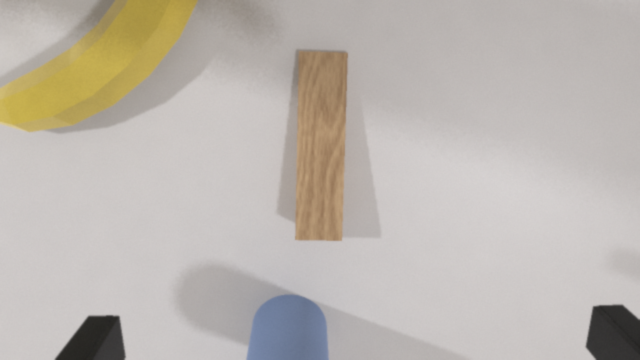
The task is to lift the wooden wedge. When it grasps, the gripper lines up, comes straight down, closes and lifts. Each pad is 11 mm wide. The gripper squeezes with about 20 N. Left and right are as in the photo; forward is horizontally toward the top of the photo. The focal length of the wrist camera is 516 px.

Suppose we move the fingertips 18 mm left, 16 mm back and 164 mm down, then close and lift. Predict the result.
It's held firmly, and lifts cleanly.

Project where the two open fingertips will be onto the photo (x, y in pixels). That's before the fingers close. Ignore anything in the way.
(197, 175) and (389, 172)

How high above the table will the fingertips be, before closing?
9 mm

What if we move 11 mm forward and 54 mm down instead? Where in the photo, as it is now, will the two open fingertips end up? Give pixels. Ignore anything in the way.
(177, 199) and (505, 194)

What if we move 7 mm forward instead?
(119, 308) and (593, 298)

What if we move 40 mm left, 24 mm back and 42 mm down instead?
(48, 321) and (380, 314)

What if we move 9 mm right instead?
(163, 336) and (626, 326)

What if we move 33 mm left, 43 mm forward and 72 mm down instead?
(80, 89) and (397, 85)
